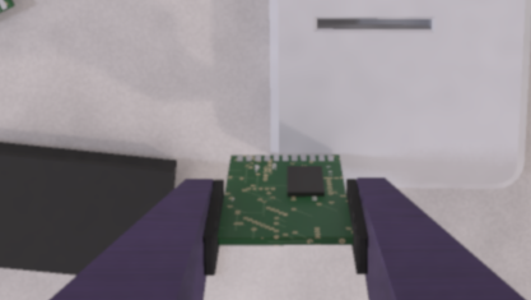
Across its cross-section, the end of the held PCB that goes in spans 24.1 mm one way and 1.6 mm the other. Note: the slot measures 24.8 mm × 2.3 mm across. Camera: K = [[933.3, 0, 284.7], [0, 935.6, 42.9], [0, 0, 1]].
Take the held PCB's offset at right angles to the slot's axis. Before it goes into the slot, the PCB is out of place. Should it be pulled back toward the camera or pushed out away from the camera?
Pulled back
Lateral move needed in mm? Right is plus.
19 mm
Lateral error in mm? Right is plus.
-19 mm
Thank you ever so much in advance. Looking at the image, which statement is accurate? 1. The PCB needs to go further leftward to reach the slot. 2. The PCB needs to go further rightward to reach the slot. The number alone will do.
2
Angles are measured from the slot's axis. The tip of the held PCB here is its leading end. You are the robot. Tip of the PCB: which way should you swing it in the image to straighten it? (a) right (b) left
a
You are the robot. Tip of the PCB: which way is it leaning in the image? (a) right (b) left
b
